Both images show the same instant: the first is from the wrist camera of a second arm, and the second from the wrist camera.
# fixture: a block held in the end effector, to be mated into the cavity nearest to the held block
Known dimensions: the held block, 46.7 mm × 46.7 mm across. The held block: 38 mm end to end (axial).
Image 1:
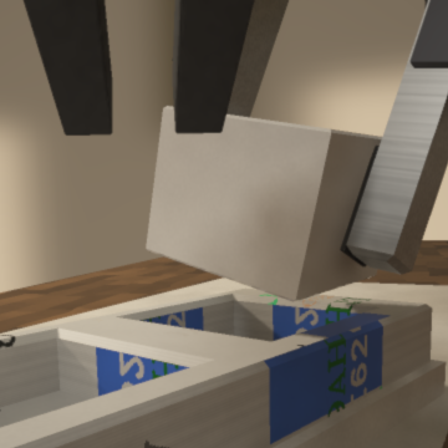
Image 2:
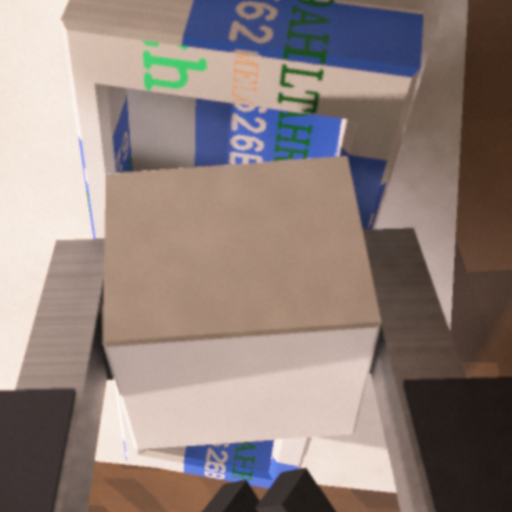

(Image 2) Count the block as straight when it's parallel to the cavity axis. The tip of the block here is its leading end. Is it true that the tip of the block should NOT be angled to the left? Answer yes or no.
yes

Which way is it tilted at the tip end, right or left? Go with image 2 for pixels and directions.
left

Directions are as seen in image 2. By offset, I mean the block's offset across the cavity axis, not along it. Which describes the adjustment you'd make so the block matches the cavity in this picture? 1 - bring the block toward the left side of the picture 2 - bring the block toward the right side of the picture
1

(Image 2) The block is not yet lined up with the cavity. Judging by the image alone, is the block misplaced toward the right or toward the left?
Toward the right

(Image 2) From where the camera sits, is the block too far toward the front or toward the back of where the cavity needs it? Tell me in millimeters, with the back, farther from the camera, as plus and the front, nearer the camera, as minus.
-2.0 mm

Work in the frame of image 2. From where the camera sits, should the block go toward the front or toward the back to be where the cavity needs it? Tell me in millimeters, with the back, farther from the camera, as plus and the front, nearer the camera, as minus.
+2.0 mm

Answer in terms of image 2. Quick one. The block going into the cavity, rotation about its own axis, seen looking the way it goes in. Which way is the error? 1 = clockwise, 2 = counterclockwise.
2

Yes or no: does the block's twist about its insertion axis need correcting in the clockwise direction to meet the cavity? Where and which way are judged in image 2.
Yes
